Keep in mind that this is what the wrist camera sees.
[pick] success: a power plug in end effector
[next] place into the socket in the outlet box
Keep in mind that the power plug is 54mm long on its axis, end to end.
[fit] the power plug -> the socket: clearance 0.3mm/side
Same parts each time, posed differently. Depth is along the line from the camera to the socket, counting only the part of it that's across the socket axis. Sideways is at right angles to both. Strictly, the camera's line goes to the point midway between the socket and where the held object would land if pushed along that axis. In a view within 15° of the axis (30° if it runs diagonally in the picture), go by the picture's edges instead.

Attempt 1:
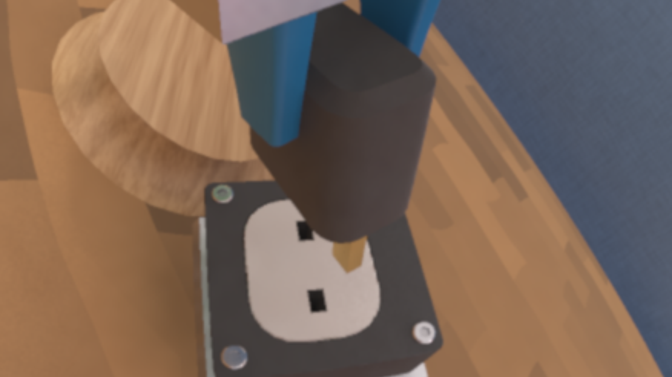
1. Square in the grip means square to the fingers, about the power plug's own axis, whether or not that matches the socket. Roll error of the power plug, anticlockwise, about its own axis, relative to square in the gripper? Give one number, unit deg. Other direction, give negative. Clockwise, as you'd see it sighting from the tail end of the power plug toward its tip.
-8
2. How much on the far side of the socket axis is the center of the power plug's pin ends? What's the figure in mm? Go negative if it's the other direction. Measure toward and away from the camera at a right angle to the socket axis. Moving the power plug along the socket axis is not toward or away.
0.1
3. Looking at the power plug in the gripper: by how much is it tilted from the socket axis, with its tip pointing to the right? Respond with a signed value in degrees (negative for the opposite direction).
7
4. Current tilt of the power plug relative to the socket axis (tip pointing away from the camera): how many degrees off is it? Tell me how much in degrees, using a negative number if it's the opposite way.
-6
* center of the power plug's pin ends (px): (321, 229)
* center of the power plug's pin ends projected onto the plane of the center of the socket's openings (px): (311, 264)

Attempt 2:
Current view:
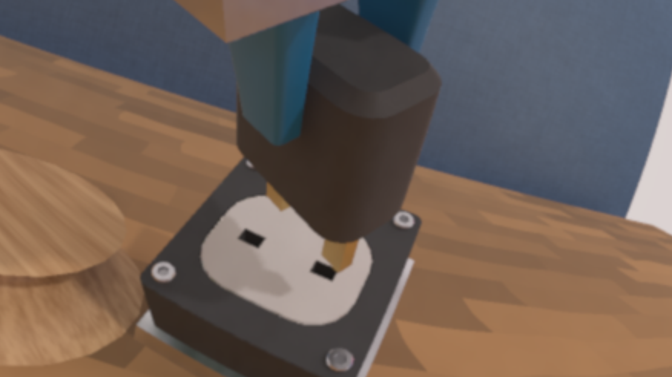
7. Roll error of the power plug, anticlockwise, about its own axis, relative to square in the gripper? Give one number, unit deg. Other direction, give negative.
0
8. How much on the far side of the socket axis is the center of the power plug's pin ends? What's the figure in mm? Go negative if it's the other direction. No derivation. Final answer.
-3.7
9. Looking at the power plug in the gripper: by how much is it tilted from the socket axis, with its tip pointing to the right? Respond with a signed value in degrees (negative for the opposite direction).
0
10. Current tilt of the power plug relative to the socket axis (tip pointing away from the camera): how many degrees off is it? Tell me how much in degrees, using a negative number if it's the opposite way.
1
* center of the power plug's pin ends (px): (306, 230)
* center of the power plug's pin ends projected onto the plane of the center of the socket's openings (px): (300, 267)

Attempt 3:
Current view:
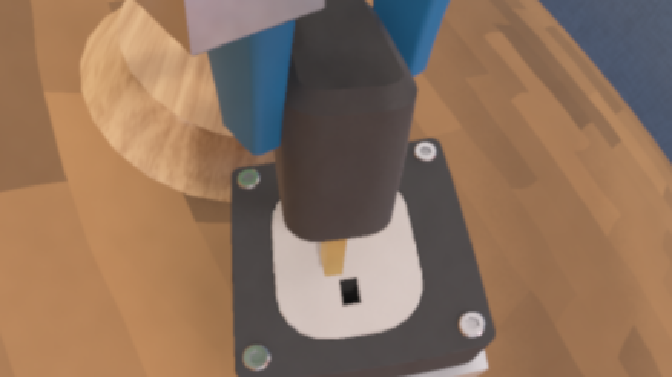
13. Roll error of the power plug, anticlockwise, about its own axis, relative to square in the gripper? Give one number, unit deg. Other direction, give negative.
-30
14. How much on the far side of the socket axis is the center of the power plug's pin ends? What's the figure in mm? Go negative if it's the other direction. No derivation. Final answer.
4.5
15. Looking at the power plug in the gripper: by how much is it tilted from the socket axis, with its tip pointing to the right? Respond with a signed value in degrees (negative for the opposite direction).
-9
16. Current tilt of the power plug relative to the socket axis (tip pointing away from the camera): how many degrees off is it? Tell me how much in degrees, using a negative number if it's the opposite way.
-11
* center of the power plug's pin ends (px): (322, 228)
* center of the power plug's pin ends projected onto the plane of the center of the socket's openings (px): (324, 237)

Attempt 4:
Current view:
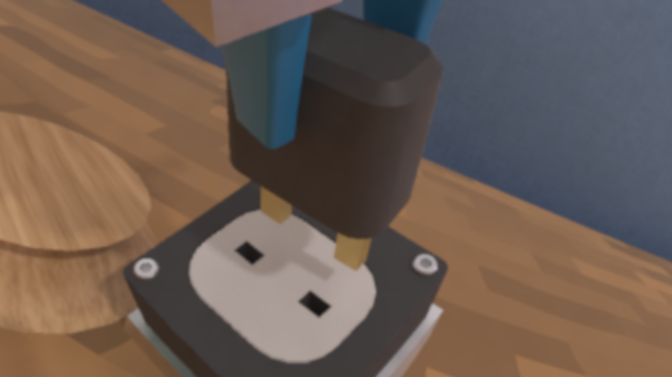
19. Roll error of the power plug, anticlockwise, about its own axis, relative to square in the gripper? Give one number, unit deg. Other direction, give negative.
14
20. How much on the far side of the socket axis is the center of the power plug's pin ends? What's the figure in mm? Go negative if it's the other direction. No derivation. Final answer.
6.0
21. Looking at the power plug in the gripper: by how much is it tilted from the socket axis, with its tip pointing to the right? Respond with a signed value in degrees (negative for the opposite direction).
-2
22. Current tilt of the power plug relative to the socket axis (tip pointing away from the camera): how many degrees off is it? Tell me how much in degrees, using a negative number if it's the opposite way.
-2
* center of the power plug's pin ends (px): (311, 237)
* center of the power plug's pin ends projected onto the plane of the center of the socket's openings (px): (309, 259)

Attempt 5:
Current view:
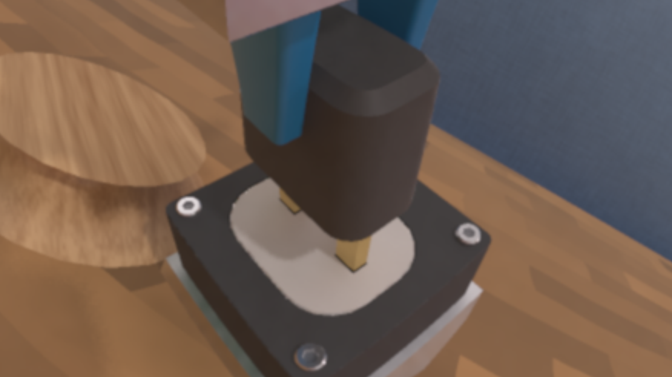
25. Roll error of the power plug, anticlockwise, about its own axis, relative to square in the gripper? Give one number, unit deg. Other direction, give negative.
0
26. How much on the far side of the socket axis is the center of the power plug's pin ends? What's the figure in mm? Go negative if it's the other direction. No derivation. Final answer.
0.0
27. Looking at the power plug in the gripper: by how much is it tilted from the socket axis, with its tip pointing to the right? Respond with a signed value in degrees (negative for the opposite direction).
0
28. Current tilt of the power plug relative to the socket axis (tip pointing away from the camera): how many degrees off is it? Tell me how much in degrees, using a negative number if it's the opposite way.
0
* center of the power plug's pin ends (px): (320, 229)
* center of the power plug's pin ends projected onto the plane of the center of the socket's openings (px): (320, 230)

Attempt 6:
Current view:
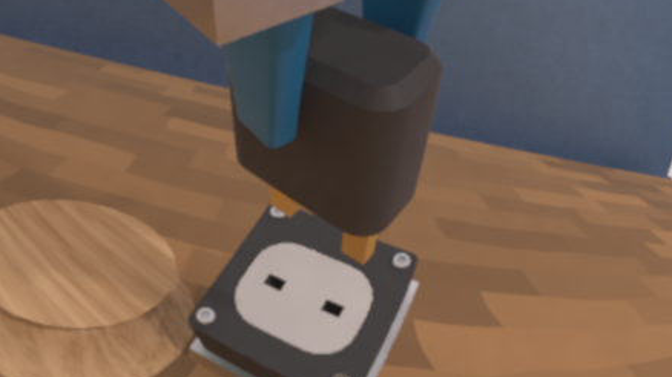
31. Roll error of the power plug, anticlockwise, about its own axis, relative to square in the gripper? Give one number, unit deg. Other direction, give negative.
12
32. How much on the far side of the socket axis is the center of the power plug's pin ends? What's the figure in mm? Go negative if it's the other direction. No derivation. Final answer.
-6.8
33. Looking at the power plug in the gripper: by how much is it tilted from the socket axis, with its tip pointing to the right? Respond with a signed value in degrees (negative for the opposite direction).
-2
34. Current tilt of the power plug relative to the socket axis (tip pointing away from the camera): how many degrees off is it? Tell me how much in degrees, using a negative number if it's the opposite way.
-5
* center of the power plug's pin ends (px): (319, 230)
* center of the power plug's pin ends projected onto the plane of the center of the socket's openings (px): (319, 312)

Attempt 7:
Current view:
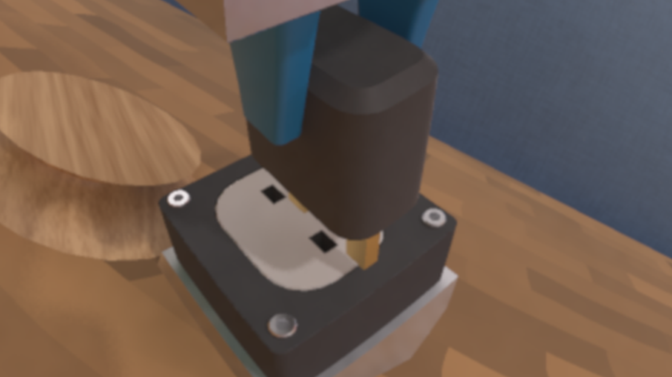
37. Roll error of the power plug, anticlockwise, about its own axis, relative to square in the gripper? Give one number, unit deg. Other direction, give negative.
0
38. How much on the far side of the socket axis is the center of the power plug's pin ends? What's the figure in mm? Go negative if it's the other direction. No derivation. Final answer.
-10.2
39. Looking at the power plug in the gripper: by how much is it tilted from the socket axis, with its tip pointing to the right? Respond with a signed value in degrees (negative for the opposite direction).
1
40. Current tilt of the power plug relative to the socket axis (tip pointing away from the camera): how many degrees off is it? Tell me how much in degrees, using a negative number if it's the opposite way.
3
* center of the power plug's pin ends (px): (330, 230)
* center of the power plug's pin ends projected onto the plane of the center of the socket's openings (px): (330, 245)

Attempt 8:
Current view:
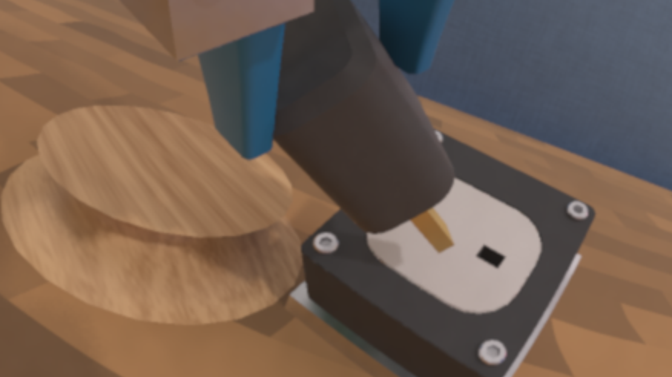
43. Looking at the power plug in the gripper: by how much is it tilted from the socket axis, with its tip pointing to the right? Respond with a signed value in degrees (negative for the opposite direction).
28
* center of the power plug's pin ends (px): (430, 205)
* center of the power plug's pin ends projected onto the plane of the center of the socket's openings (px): (424, 235)
